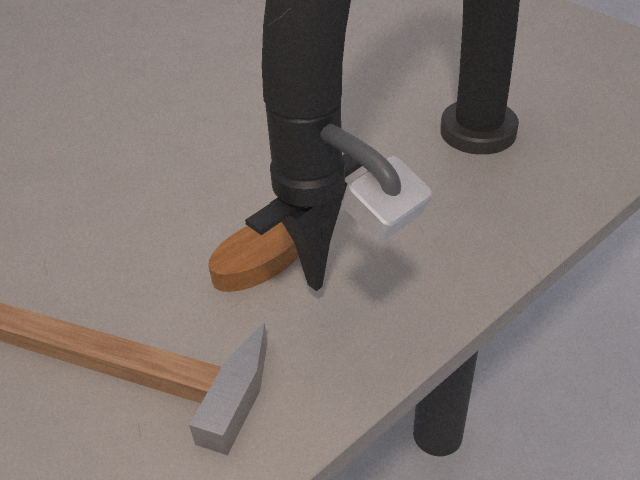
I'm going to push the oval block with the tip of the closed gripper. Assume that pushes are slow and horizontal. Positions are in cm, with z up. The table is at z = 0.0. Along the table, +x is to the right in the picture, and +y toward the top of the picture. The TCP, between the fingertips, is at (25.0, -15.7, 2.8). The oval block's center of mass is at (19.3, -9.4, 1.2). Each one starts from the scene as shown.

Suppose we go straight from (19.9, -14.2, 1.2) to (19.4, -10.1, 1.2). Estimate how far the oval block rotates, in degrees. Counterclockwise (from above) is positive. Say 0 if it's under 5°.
0

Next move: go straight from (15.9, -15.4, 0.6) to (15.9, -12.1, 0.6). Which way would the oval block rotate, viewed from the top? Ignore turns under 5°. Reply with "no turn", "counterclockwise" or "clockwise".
clockwise

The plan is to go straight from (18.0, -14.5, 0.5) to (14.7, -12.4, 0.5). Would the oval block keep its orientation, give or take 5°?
No
